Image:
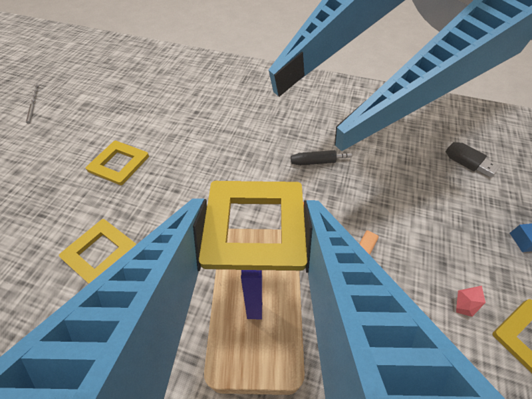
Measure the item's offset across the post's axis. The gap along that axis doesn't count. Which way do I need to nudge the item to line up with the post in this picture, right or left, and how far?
Left, 2.3 mm
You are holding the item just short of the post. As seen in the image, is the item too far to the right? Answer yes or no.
Yes
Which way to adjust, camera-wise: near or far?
Near.
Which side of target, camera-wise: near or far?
Far.
